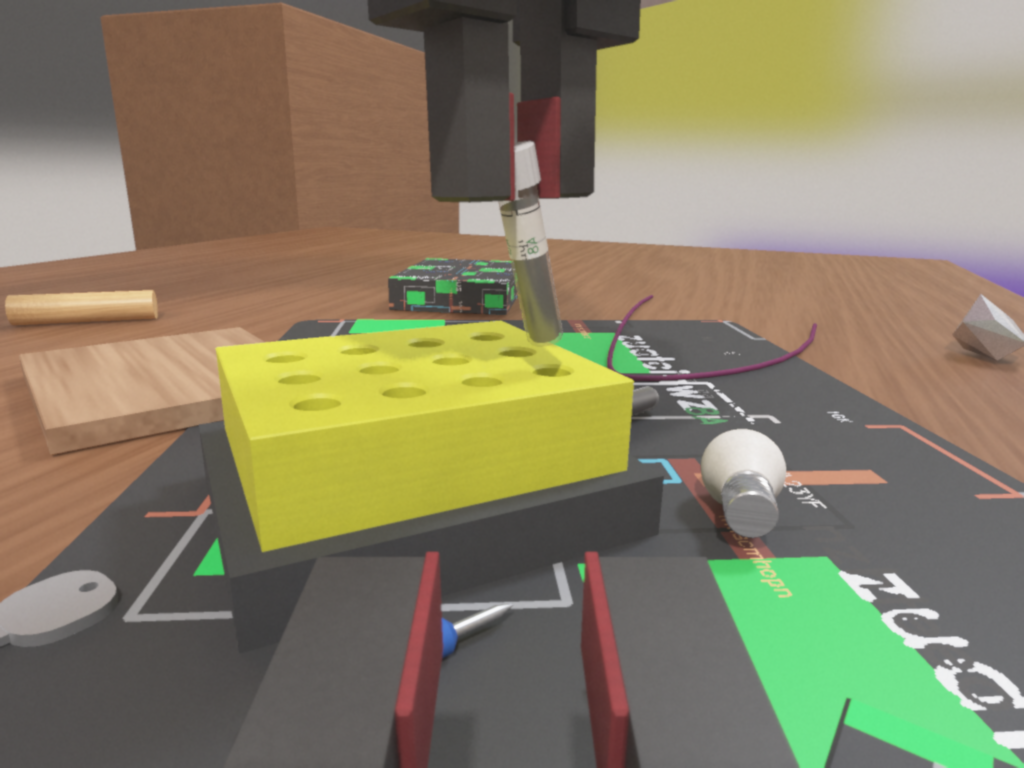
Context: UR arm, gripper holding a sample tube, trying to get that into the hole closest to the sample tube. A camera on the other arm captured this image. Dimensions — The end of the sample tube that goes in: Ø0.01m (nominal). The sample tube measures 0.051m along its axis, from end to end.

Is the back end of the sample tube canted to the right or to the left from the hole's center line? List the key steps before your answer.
Tip at (545, 339)
30 mm back along its center line: (525, 234)
If it were straight, that would be at (549, 227)
The difference has a component of 23.6 px to the left
At about 3.89 px/mm, that's 23.6 / 3.89 = 6.1 mm
Its back end leans asin(6.1 / 30) = 12° that way, so its tip points to the right
Final answer: Left
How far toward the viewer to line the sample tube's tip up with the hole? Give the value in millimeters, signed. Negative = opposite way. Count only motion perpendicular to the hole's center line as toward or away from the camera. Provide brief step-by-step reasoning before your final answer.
Tip at (545, 339), hole at (551, 370)
Gap along the axis ≈ 8.9 mm
Pushed straight in, it lands at (544, 370)
Its miss has a component of 0.2 px toward the viewer
Scale that way ≈ 1.02 px/mm
Offset = 0.2 / 1.02 = 0.2 mm
Final answer: -0.2
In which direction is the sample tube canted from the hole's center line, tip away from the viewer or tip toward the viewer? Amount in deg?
Away, 13°
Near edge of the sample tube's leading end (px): (546, 346)
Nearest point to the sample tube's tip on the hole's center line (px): (552, 339)
